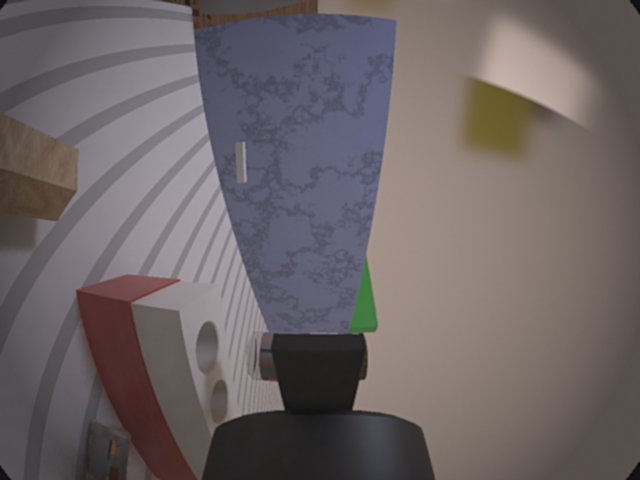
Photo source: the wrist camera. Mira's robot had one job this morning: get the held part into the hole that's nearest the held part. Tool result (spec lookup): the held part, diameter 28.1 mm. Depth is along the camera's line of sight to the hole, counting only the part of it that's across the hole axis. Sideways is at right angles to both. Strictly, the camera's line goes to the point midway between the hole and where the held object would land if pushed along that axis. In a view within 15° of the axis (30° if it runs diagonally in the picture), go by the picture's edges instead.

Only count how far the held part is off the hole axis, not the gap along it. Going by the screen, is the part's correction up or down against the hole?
The correction is up on the screen.
